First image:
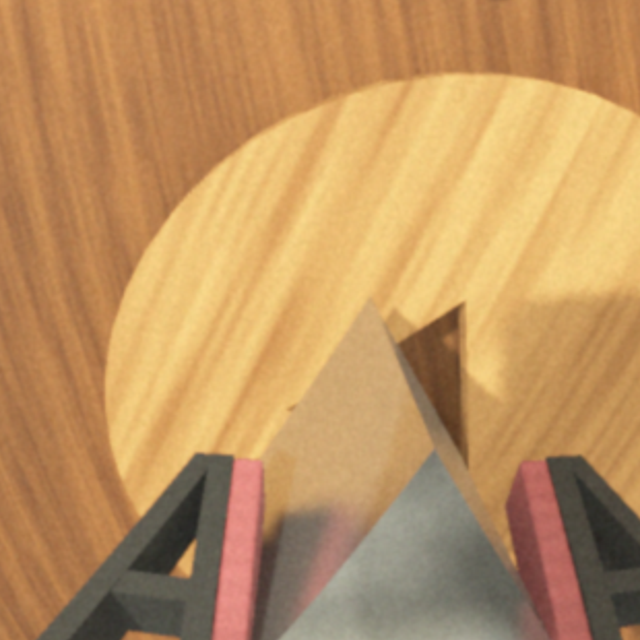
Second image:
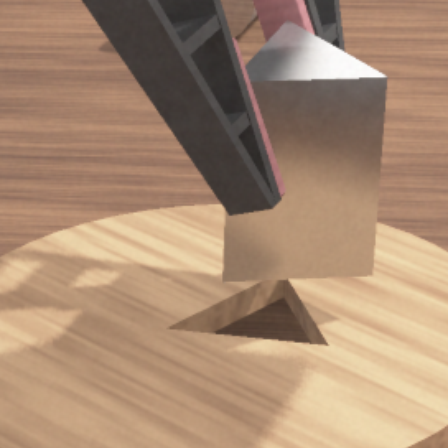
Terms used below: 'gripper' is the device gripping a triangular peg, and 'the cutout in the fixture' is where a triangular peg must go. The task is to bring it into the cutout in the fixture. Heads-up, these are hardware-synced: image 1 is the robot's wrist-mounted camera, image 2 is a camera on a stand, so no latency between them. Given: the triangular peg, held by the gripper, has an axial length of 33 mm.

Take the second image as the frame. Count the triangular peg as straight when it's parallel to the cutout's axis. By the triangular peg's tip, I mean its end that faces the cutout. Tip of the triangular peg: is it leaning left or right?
Left.
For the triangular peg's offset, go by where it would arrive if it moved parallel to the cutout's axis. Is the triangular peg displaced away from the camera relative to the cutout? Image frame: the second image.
Yes
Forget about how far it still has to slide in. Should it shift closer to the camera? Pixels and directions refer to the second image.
Yes
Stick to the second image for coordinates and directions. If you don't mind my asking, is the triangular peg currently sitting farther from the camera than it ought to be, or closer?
farther
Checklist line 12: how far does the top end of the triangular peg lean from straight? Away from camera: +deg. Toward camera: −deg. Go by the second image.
-4°
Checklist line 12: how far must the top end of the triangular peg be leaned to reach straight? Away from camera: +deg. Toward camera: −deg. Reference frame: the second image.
4°
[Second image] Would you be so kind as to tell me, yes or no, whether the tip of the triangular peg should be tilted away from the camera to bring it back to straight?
No
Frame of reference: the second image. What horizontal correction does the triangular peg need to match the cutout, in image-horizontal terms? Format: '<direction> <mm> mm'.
left 5.0 mm
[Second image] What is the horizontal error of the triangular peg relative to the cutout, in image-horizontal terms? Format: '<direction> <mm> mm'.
right 5.0 mm
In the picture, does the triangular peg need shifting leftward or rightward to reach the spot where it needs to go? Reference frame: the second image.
It needs shifting leftward.
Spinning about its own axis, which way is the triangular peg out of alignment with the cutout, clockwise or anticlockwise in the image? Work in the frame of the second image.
It's out anticlockwise.
